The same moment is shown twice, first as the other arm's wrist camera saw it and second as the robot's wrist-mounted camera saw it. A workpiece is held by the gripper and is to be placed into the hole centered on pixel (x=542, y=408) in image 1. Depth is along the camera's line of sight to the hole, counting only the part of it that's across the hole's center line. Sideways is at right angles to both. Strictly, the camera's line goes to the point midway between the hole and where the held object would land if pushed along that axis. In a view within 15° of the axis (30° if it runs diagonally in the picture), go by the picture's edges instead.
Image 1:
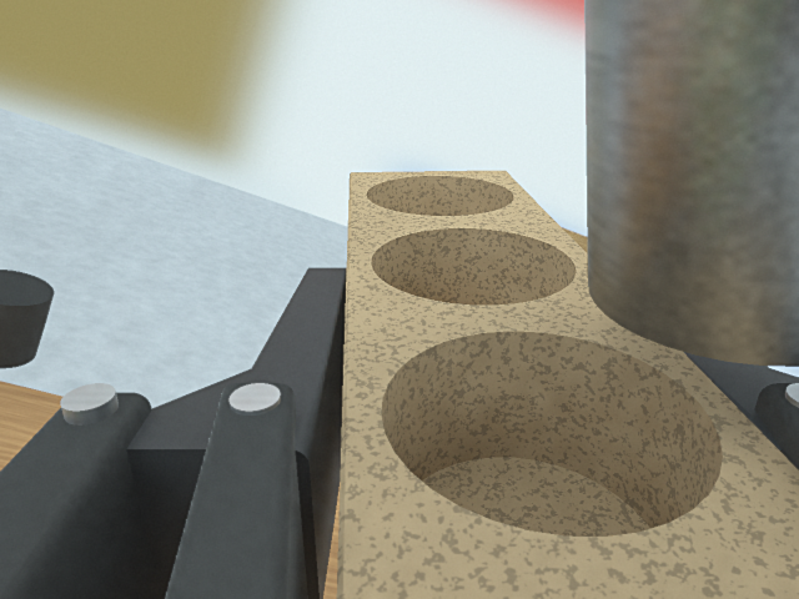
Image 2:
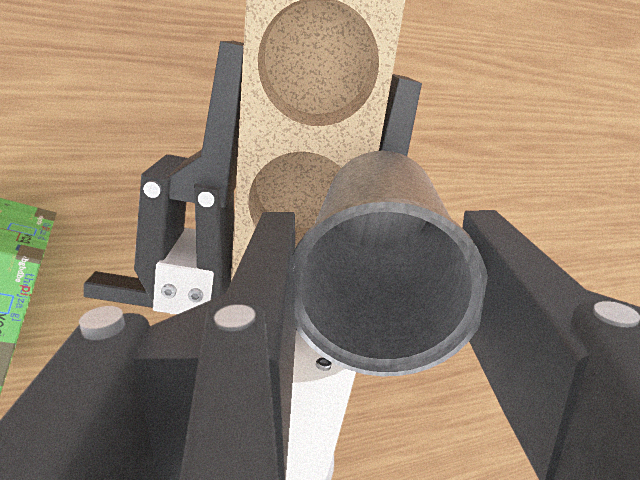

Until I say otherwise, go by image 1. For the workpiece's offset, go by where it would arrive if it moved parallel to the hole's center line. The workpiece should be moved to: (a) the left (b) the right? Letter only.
a
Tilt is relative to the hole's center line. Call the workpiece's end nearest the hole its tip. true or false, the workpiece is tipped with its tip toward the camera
false
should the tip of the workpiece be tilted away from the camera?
no
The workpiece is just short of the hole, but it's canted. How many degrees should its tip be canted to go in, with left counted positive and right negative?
+4.9°
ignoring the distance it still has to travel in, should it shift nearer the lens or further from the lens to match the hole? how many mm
nearer the lens, 15.7 mm
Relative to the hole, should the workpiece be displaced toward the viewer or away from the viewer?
Toward the viewer
